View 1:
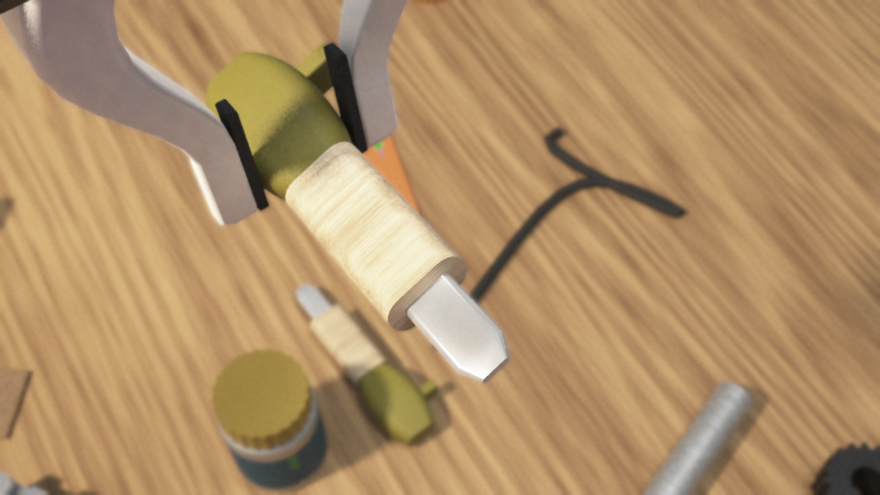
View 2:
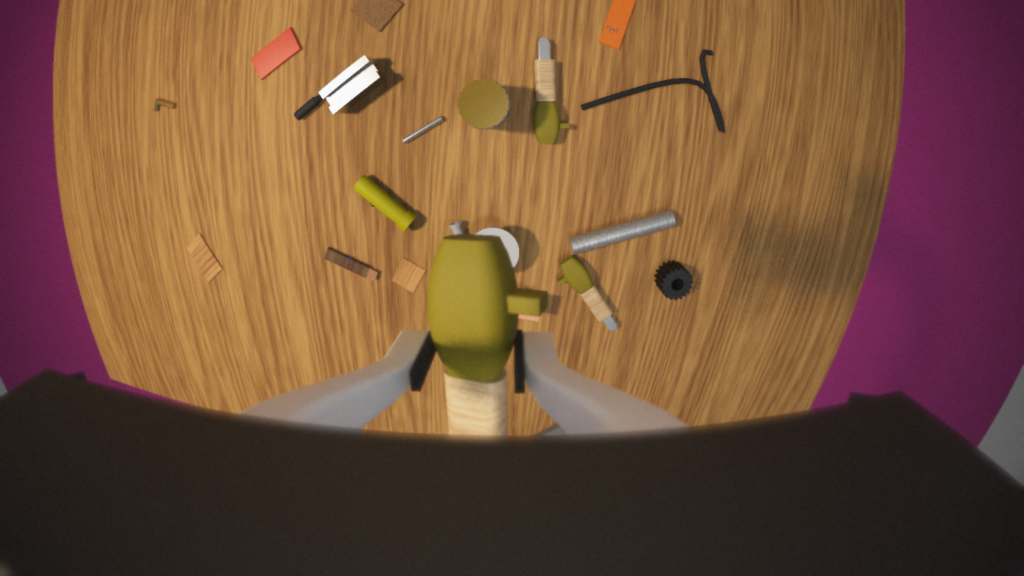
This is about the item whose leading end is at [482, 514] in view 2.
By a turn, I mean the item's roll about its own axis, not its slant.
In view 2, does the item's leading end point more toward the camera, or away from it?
Away
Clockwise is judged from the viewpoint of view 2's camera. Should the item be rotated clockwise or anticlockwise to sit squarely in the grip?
Anticlockwise
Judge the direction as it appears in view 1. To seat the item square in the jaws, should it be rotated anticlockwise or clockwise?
Clockwise
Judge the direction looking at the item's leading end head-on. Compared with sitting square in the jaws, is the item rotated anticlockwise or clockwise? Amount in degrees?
Anticlockwise, 20°
